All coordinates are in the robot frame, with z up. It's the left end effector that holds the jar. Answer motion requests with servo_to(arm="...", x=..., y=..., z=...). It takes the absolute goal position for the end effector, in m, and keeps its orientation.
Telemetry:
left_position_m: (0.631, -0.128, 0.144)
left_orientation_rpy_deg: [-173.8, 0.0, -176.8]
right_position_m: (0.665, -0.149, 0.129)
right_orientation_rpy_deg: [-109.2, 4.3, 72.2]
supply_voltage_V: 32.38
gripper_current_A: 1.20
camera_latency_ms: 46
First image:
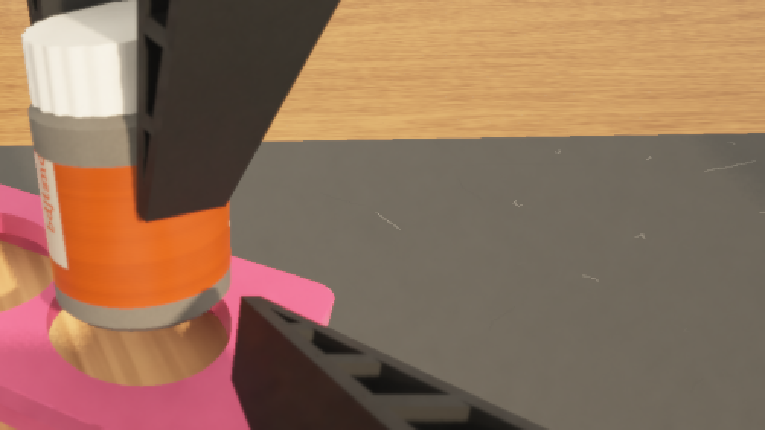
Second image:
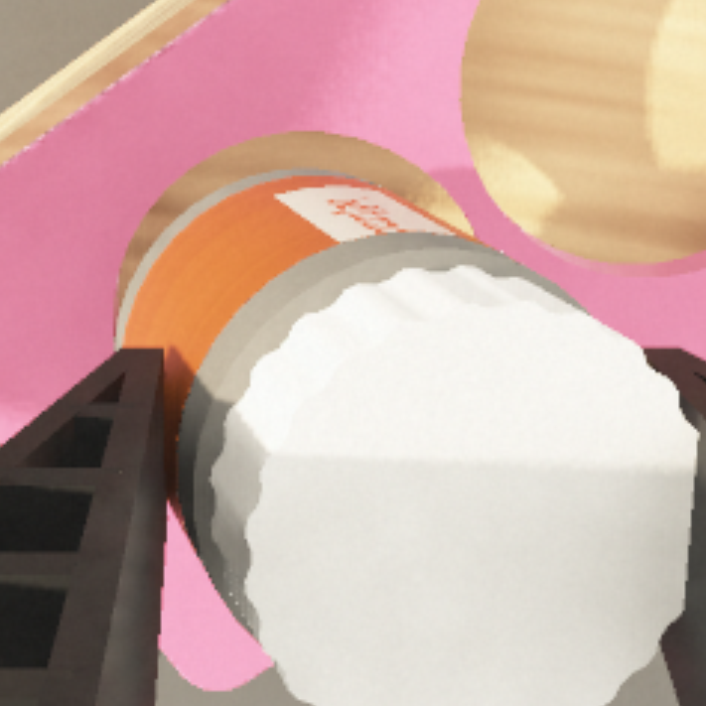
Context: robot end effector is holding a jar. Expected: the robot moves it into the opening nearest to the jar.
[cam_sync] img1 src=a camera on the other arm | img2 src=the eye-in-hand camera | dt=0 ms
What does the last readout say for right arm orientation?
[-109.2, 4.3, 72.2]

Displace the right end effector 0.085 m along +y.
servo_to(arm="right", x=0.665, y=-0.064, z=0.129)
